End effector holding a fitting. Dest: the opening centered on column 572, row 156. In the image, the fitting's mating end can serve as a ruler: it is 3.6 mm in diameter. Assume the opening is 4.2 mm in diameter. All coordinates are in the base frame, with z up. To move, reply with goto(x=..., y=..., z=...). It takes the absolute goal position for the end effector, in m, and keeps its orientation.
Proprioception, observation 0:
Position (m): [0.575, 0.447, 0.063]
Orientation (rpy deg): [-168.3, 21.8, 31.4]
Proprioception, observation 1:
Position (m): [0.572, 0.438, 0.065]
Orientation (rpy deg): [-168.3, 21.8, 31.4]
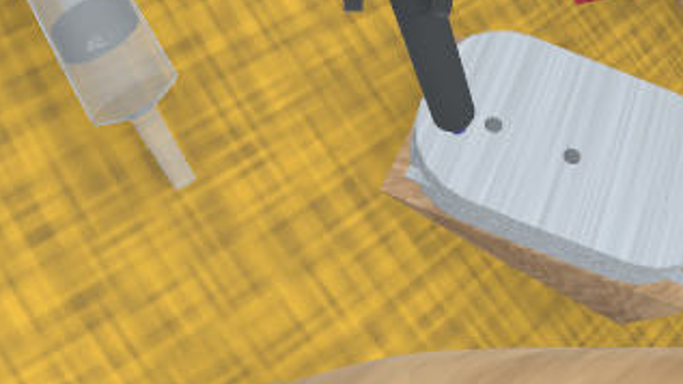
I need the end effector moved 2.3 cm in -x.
goto(x=0.549, y=0.438, z=0.065)

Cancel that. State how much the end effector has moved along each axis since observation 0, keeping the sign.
[-0.003, -0.009, 0.002]

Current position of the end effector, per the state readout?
[0.572, 0.438, 0.065]
